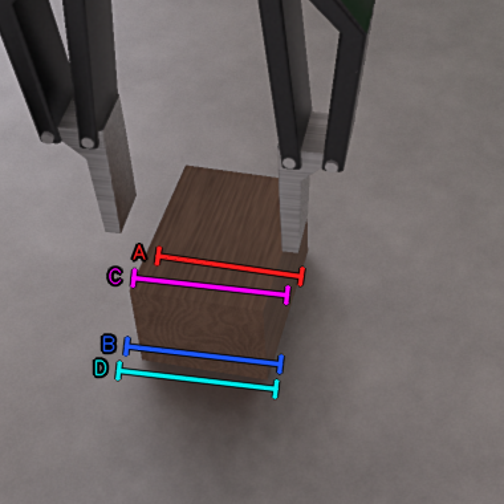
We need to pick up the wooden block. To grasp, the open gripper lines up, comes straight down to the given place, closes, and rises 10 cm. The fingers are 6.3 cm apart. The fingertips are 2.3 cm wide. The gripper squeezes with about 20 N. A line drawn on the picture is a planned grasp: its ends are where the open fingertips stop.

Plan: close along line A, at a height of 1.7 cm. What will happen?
It's held firmly, and lifts cleanly.
